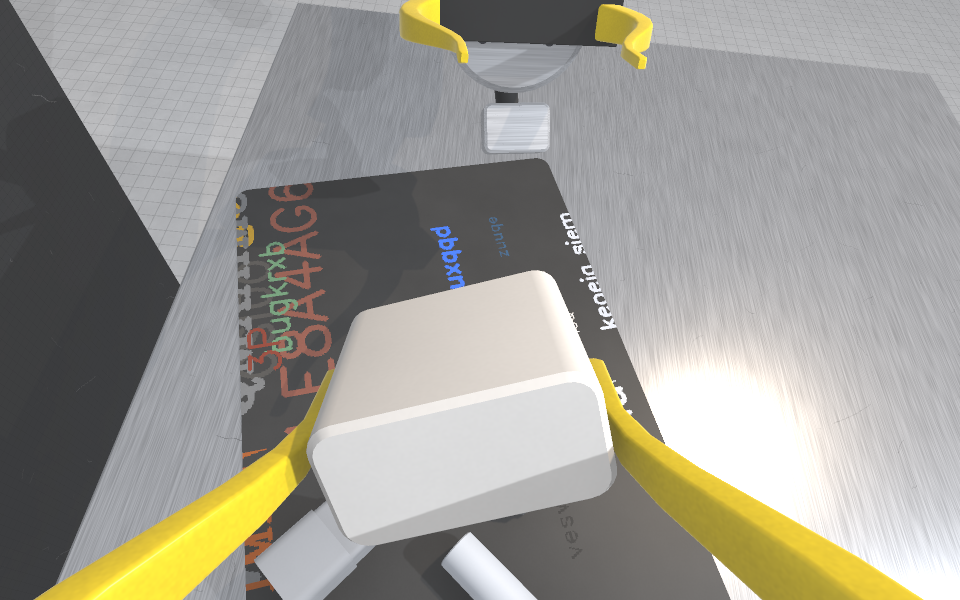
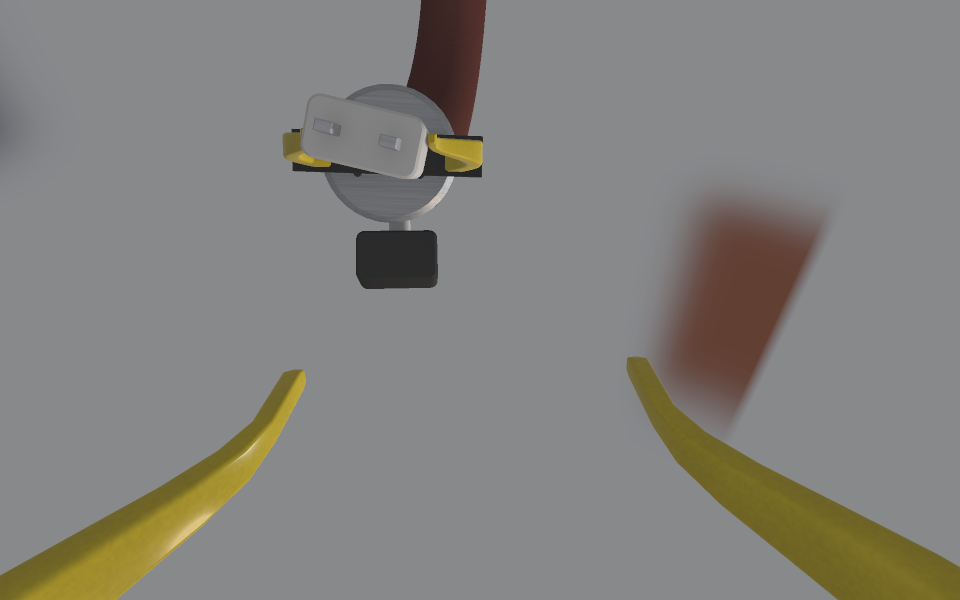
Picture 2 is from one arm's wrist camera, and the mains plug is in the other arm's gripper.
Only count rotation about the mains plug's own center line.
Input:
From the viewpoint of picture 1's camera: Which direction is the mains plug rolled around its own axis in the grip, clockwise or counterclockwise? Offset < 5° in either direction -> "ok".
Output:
counterclockwise

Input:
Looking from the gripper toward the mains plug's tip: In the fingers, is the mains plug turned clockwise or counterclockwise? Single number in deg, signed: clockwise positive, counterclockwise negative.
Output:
-11.3

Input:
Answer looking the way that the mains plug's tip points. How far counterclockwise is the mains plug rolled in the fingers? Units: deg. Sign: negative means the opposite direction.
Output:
11.3

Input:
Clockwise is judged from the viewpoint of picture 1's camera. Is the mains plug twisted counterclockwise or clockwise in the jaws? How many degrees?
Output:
11.3° counterclockwise
